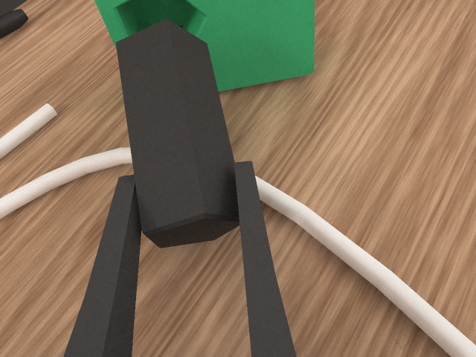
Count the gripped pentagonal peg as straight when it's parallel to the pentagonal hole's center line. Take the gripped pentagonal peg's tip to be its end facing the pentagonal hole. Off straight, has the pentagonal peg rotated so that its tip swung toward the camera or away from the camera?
Toward the camera
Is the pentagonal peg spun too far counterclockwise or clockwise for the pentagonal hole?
Clockwise
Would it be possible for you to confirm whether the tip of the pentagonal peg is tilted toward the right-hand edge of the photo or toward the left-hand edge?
It is tilted toward the left-hand edge.
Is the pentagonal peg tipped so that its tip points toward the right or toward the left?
Its tip points toward the left.
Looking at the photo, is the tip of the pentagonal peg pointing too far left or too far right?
It's pointing too far left.
